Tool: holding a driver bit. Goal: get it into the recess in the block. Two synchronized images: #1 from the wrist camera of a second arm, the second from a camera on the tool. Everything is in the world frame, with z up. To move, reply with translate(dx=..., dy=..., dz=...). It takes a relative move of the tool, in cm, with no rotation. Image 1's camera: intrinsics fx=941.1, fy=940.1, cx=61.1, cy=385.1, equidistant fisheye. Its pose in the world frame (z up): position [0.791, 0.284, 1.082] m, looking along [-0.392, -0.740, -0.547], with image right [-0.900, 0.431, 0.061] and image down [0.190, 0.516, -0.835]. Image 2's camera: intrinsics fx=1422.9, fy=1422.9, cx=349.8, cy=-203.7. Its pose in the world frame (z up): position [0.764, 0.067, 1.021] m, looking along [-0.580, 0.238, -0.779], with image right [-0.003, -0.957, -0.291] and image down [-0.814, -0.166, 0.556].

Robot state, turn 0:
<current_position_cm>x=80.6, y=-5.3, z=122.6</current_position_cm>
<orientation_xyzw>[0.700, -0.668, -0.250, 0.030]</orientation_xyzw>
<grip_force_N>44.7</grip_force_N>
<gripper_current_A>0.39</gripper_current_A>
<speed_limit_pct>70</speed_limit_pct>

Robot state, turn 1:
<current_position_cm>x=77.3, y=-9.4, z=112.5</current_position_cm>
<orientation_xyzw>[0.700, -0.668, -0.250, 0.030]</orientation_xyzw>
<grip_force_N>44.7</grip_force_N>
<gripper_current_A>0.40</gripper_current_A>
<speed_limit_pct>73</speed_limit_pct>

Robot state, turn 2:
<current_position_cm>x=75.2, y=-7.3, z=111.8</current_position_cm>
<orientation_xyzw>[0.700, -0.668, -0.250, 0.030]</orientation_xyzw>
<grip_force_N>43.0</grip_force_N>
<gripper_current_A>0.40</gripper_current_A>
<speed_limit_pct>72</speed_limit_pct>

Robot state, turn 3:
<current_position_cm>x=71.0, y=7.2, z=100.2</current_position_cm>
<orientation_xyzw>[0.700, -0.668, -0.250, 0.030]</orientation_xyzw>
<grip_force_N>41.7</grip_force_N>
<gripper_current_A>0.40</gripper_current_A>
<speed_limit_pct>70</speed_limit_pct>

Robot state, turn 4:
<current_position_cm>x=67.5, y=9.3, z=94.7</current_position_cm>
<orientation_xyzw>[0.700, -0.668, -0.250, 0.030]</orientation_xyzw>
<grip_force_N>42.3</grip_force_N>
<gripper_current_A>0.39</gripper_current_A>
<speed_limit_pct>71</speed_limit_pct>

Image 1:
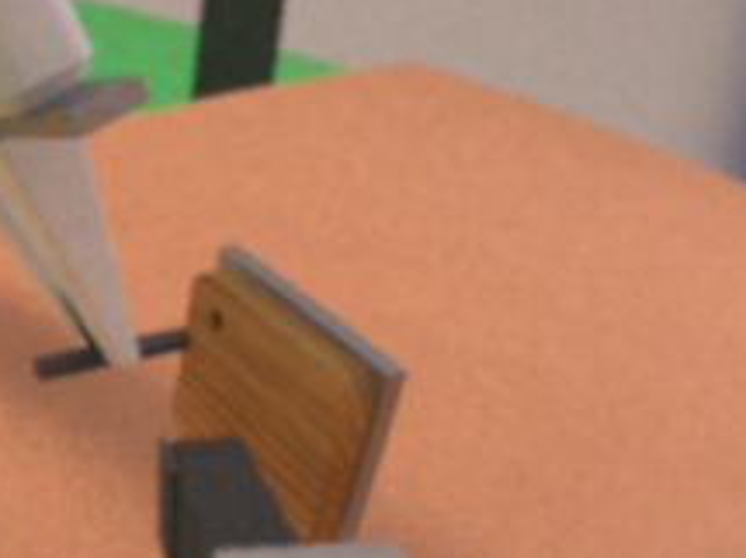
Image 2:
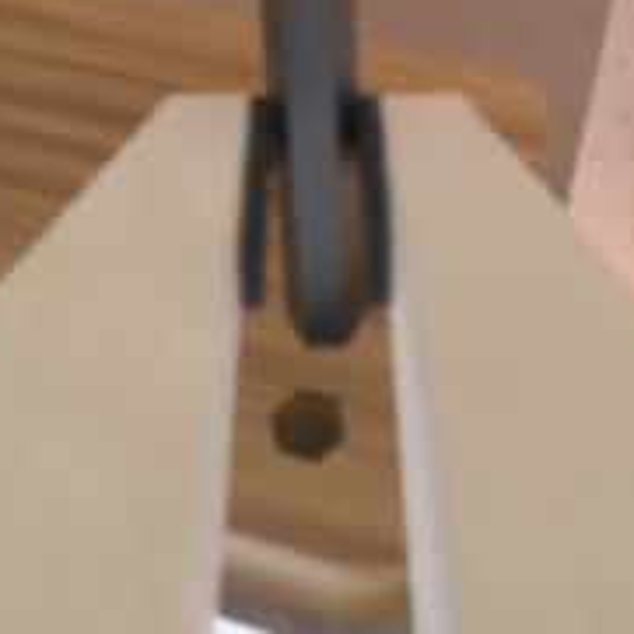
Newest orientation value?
[0.700, -0.668, -0.250, 0.030]

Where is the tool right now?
x=67.5, y=9.3, z=94.7
